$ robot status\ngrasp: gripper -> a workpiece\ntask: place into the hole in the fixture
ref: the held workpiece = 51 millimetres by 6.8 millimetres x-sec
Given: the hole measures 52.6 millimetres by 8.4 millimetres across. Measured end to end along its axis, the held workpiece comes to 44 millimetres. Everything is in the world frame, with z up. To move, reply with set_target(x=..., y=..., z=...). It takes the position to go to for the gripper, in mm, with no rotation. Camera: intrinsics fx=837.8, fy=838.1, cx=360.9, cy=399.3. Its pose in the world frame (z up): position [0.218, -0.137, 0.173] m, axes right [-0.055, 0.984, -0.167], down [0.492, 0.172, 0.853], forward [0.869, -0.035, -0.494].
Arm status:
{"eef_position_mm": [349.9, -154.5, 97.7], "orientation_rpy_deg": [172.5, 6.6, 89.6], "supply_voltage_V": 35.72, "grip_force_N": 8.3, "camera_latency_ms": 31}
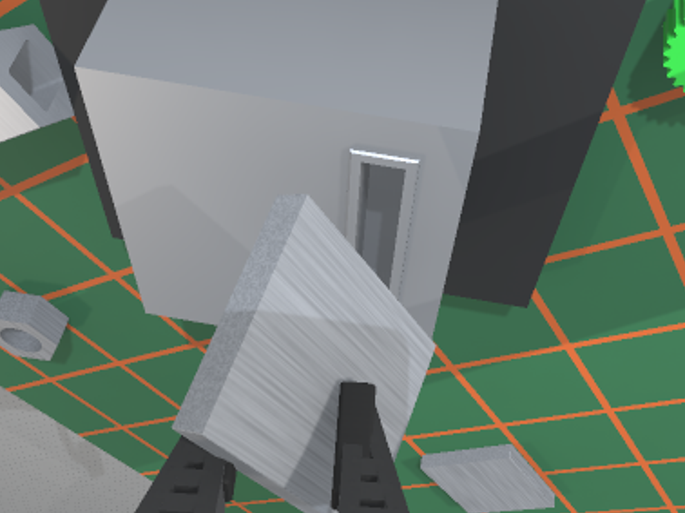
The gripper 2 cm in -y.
set_target(x=349.9, y=-174.5, z=97.7)
